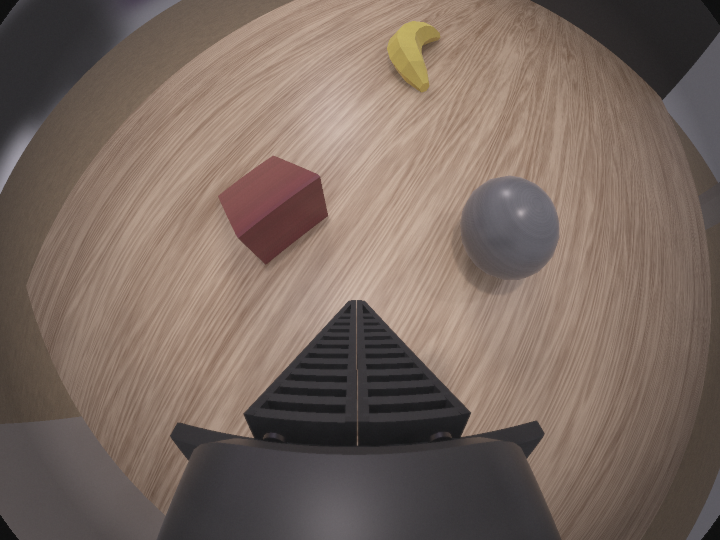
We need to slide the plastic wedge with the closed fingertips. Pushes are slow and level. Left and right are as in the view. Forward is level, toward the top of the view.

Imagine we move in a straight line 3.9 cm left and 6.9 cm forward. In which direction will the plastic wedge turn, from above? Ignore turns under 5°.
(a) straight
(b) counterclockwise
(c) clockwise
b
